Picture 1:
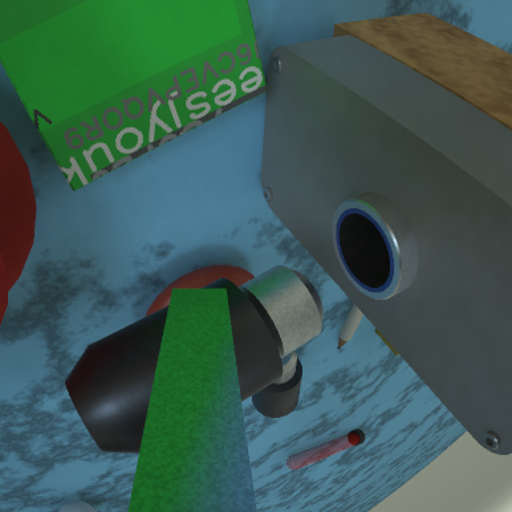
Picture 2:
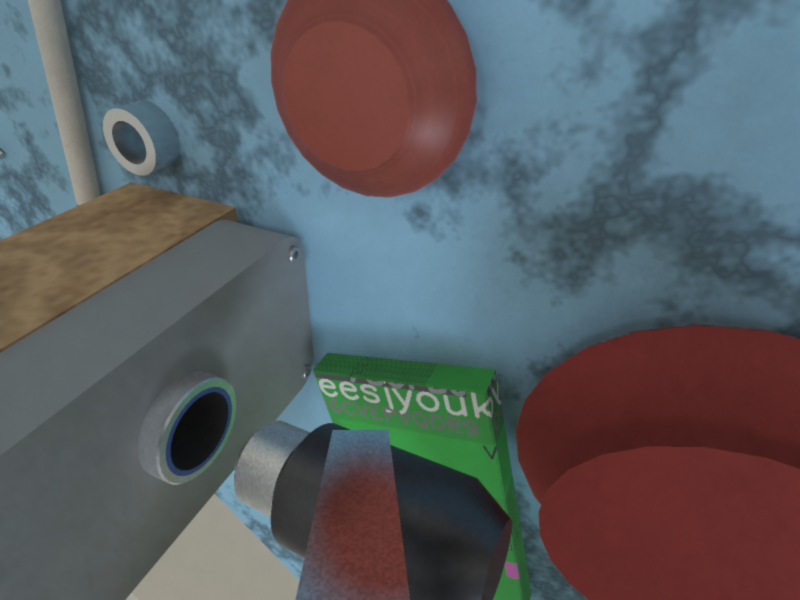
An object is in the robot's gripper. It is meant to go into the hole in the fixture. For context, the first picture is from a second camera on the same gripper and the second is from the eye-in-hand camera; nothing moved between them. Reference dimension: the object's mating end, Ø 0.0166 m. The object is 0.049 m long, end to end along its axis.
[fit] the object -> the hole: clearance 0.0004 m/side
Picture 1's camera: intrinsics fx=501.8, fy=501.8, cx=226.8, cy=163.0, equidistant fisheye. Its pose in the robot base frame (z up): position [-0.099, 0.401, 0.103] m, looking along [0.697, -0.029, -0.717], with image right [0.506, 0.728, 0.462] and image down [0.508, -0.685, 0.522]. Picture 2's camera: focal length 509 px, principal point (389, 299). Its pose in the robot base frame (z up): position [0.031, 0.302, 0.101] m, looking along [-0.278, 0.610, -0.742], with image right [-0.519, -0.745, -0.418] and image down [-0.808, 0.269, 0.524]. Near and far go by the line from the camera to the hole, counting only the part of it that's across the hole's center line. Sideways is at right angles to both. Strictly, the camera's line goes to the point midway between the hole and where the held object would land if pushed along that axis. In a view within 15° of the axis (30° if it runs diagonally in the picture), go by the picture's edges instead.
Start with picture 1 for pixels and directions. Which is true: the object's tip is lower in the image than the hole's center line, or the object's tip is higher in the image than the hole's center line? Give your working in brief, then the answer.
Tip at (305, 295), hole at (363, 251)
Gap along the axis ≈ 16.5 mm
Pushed straight in, it lands at (367, 266)
Its miss has a component of 15.5 px down in the image
Scale that way ≈ 4.53 px/mm
Offset = 15.5 / 4.53 = 3.4 mm
Answer: lower

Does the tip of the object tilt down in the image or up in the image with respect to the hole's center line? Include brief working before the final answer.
Tip at (305, 295)
30 mm back along its center line: (176, 369)
If it were straight, that would be at (168, 351)
The difference has a component of 19.7 px down in the image
At about 5.32 px/mm, that's 19.7 / 5.32 = 3.7 mm
Its back end leans asin(3.7 / 30) = 7° that way, so its tip points up in the image
Answer: up
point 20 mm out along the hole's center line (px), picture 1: (286, 285)
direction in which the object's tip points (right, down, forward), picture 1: [0.84, -0.38, 0.37]
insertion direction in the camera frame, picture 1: [0.89, -0.26, 0.38]
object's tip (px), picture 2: (256, 457)
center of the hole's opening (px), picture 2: (201, 430)
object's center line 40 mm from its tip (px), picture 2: (441, 542)
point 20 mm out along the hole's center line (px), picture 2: (279, 464)
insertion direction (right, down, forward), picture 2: [-0.91, -0.26, 0.33]
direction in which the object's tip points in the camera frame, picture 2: [-0.87, -0.21, 0.45]
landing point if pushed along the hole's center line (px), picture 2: (191, 429)
